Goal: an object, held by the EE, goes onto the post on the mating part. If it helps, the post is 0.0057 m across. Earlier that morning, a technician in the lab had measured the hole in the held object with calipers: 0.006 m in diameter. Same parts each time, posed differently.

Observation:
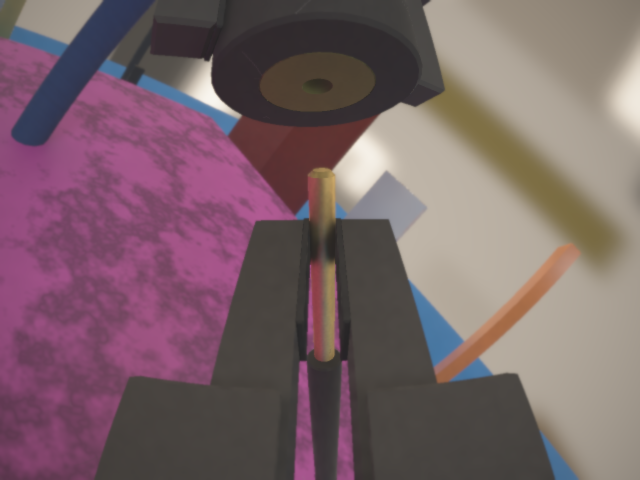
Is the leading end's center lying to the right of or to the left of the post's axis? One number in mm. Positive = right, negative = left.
-0.5
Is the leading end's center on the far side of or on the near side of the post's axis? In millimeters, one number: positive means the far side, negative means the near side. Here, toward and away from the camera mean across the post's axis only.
-1.1
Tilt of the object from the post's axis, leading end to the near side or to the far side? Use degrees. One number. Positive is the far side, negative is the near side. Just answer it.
-29
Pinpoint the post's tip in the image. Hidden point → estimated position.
(321, 169)
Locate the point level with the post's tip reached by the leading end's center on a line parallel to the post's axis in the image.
(319, 171)
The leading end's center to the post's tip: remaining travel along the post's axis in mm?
17.2 mm

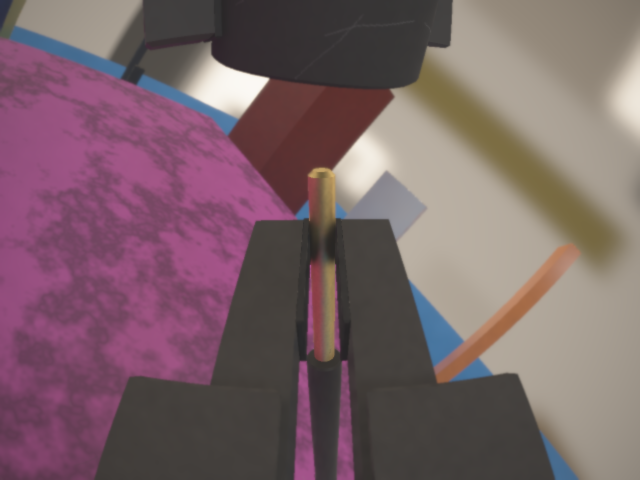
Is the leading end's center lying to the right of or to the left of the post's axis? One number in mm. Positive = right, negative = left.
-0.7
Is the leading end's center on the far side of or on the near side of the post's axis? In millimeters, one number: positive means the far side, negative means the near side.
+1.0
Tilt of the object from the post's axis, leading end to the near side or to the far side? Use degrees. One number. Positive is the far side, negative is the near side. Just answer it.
+20
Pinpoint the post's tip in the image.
(321, 169)
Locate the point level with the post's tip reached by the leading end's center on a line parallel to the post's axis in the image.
(318, 169)
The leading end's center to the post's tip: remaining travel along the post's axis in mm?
23.4 mm

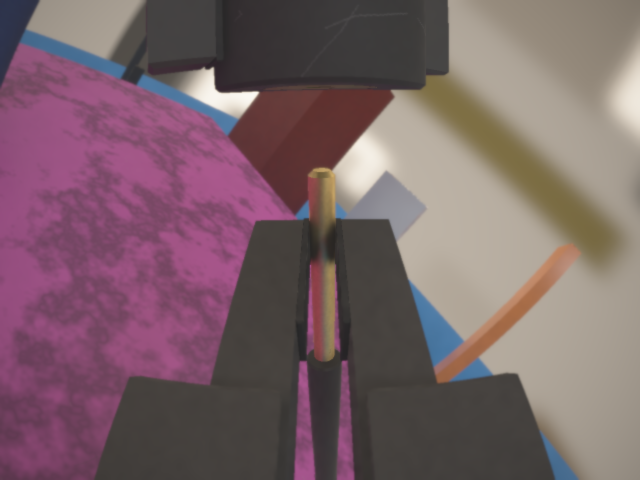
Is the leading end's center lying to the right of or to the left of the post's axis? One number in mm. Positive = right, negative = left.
0.0
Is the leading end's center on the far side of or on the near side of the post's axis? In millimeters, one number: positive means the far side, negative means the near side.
0.0
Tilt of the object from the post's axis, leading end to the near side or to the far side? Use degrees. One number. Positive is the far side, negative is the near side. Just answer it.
0
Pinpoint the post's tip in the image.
(321, 169)
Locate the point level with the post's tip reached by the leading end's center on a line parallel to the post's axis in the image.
(321, 169)
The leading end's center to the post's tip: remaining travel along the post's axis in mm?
17.1 mm

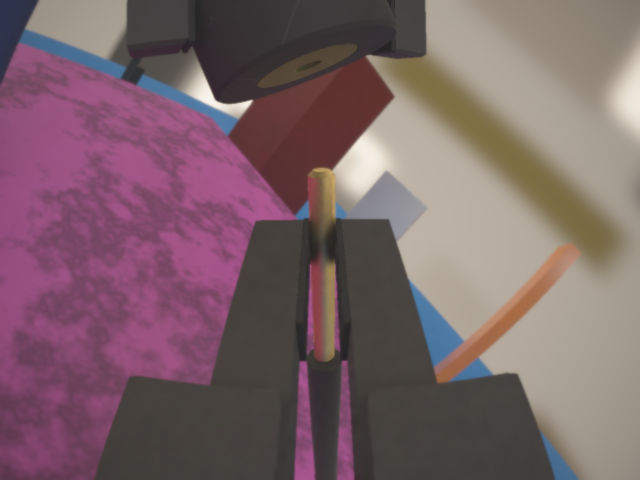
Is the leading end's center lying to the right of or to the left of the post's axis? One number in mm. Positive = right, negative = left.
-2.3
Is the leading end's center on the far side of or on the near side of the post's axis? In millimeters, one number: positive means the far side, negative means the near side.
+4.2
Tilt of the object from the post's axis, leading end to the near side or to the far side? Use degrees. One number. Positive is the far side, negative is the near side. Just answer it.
-6
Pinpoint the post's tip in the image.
(321, 169)
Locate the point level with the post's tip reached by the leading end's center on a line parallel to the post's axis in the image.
(310, 166)
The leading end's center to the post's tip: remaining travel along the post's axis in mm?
21.8 mm
